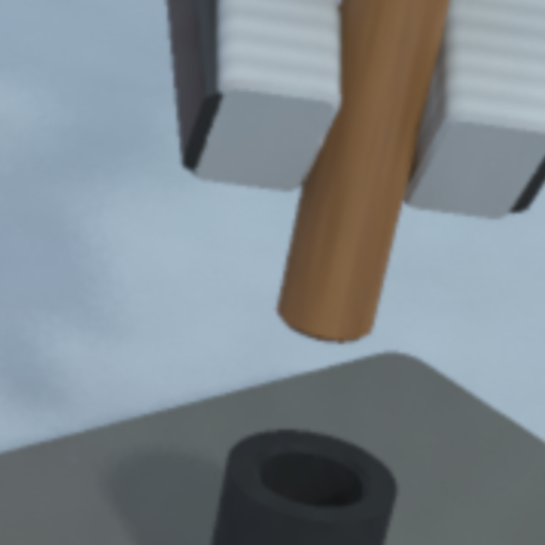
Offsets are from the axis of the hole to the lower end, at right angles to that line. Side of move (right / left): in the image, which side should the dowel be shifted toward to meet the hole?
Right
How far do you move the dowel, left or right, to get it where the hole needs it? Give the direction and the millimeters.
2 mm right
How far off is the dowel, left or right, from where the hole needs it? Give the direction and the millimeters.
2 mm left
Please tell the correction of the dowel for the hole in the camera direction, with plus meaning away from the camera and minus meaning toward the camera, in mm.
-4 mm
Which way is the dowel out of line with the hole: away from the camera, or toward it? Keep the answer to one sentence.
It is out of line away from the camera.
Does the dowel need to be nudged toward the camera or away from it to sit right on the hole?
Toward it
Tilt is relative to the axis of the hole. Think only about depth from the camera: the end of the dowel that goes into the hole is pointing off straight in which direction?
Toward the camera
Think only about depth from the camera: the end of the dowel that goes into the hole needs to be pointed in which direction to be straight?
Away from the camera
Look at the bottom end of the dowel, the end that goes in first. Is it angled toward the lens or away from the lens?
toward
